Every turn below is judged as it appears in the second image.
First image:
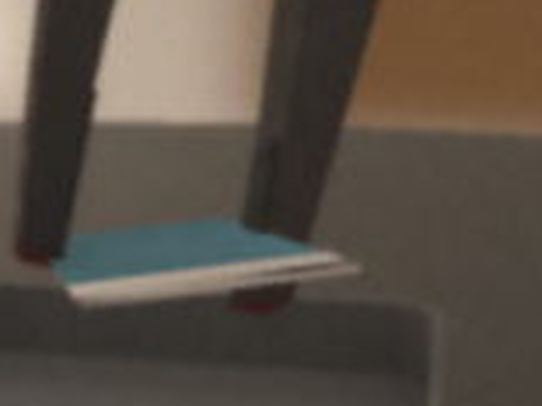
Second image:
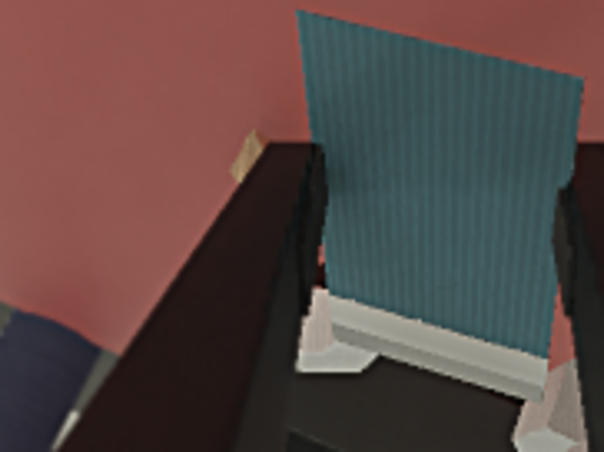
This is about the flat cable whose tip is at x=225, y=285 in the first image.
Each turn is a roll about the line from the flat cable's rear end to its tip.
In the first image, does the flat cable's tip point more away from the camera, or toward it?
Toward

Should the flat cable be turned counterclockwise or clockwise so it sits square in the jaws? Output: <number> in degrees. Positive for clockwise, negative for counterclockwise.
-19.9

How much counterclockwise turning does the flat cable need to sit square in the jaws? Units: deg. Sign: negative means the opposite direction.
19.9
